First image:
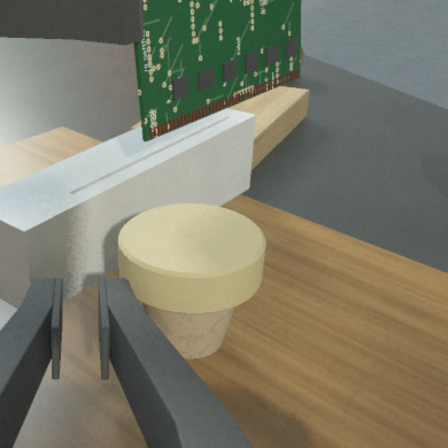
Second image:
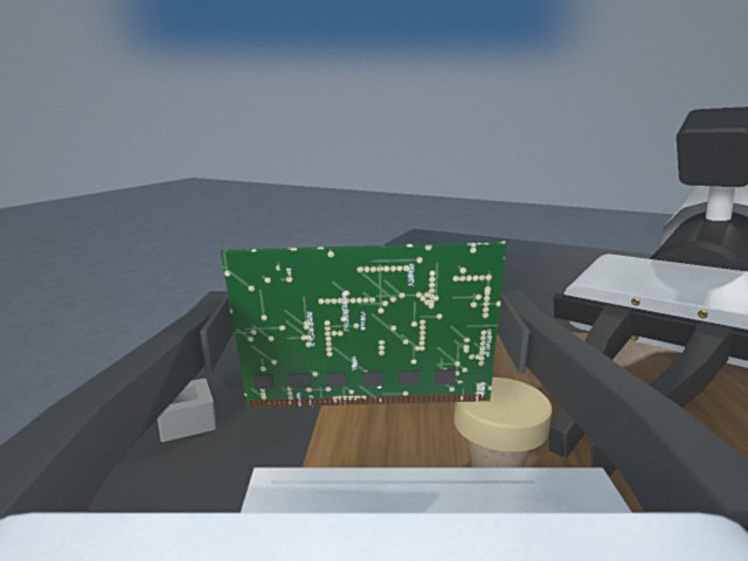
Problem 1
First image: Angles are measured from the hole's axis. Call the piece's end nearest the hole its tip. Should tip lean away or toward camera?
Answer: away
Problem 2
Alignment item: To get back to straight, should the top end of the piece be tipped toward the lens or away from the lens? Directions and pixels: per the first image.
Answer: The top end should be tipped 6° toward the lens.
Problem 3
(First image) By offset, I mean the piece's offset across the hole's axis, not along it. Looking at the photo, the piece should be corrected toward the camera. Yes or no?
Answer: No
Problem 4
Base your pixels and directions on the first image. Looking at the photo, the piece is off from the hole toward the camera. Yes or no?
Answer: Yes
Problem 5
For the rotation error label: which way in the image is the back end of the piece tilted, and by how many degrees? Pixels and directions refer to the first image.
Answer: Left, 5°
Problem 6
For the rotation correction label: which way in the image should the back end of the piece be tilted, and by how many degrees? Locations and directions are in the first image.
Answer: Right, 5°
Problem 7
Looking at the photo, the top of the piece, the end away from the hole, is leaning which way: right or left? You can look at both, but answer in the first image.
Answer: left
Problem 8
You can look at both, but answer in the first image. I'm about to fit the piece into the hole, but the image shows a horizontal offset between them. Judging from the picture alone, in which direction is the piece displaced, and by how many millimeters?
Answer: Right, 26.1 mm.
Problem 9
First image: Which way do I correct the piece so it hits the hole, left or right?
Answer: left
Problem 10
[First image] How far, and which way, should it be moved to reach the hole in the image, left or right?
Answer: 26.1 mm left
